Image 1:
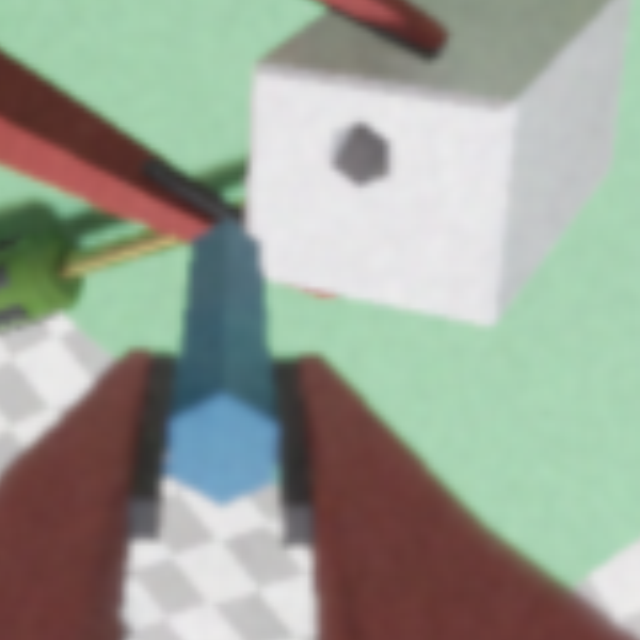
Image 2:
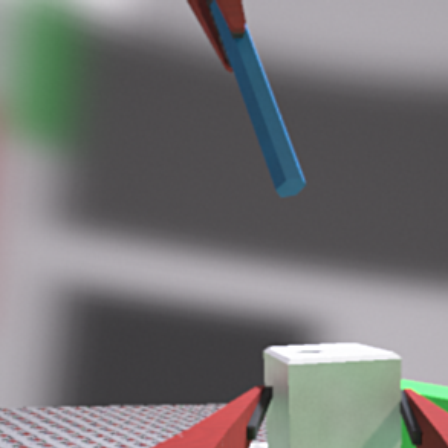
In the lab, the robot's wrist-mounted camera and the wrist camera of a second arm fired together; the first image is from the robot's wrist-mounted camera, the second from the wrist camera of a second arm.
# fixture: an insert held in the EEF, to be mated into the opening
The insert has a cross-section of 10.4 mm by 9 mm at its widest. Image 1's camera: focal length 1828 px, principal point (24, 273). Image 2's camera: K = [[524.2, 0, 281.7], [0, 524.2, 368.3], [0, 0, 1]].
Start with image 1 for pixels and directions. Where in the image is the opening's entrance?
(360, 154)
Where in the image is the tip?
(226, 259)
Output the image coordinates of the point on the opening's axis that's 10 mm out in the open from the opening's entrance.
(335, 176)
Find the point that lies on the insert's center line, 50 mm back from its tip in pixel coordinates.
(223, 372)
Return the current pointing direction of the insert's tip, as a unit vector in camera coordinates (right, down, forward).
[0.11, -0.23, 0.97]
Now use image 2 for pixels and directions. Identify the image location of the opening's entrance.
(309, 351)
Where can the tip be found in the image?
(291, 187)
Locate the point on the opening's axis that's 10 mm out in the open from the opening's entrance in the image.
(308, 321)
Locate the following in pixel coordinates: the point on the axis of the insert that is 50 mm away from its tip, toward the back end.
(245, 61)
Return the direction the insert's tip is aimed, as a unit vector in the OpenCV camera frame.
[0.31, 0.93, -0.22]
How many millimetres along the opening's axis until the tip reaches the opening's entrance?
52.1 mm
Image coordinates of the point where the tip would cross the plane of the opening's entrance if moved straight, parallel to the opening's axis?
(295, 351)
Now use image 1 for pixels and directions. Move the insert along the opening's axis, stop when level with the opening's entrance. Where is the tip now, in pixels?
(372, 128)
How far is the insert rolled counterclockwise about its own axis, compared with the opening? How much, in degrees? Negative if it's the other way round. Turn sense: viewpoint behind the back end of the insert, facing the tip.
3
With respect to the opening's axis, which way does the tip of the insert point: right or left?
Left
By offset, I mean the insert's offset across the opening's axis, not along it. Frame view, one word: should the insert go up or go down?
down
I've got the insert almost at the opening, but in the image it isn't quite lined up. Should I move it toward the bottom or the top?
bottom
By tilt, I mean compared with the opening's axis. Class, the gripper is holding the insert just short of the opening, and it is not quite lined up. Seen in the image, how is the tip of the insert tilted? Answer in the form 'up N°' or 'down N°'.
down 12°
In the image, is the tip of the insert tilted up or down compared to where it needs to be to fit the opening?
down
